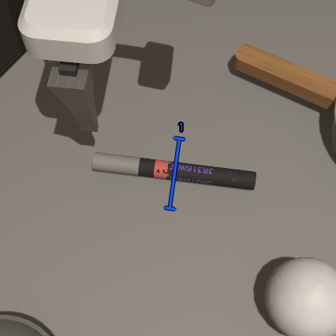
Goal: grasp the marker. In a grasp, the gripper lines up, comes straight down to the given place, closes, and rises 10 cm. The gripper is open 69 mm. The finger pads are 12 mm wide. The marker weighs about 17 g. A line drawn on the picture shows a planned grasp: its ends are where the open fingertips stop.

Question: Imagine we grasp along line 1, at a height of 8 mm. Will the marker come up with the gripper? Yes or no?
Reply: Yes
